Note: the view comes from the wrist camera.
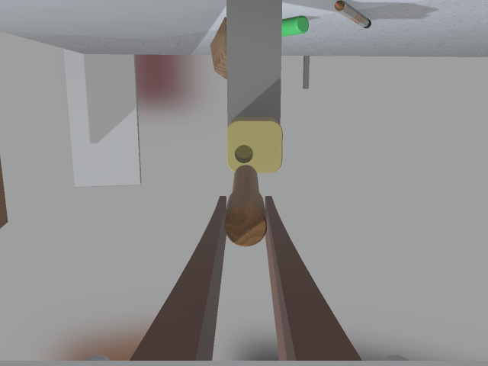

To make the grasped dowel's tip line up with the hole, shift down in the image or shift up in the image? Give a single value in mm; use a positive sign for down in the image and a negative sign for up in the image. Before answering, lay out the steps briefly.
Tip at (245, 176), hole at (243, 154)
Gap along the axis ≈ 70.7 mm
Pushed straight in, it lands at (245, 154)
Its miss has a component of 0.0 px up in the image
Scale that way ≈ 1.47 px/mm
Offset = 0.0 / 1.47 = 0.0 mm
Answer: 0.0

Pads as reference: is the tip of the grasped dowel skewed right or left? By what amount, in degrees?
0°

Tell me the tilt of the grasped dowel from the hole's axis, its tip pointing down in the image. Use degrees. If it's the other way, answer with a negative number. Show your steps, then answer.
Tip at (245, 176)
50 mm back along its center line: (245, 201)
If it were straight, that would be at (245, 201)
The difference has a component of 0.0 px up in the image
At about 2.34 px/mm, that's 0.0 / 2.34 = 0.0 mm
Its back end leans asin(0.0 / 50) = 0° that way
Answer: 0

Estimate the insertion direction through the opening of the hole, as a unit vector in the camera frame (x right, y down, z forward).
[0.00, -0.21, 0.98]

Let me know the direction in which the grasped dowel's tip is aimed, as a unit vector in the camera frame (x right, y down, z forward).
[0.00, -0.21, 0.98]

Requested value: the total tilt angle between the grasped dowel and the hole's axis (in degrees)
0°
